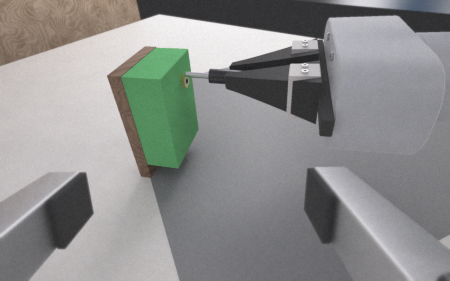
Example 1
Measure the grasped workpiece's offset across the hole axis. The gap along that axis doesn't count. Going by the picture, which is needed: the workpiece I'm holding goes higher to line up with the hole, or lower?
lower

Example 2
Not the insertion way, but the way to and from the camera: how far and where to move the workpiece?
6 mm farther from the camera
